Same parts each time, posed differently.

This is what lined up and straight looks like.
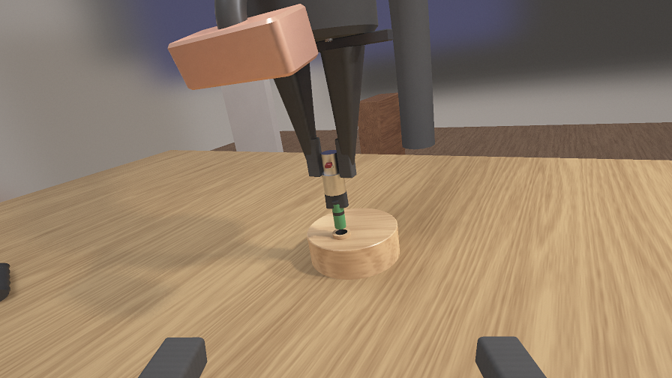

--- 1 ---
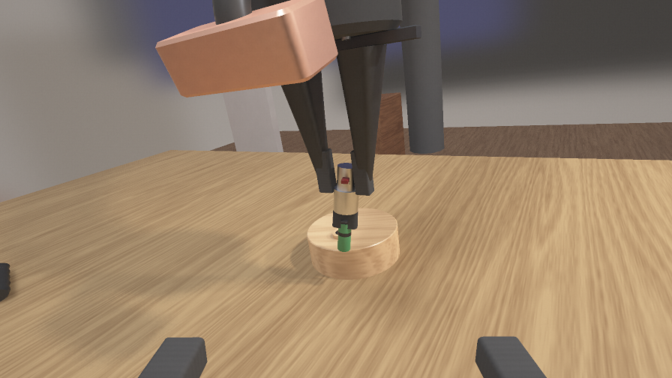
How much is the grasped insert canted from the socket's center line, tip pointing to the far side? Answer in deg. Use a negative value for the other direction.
1
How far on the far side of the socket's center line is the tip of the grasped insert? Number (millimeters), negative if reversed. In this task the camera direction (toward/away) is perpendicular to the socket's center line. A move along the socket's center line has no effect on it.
-30
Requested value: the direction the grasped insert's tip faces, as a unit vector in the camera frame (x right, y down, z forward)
[-0.03, 0.94, 0.35]
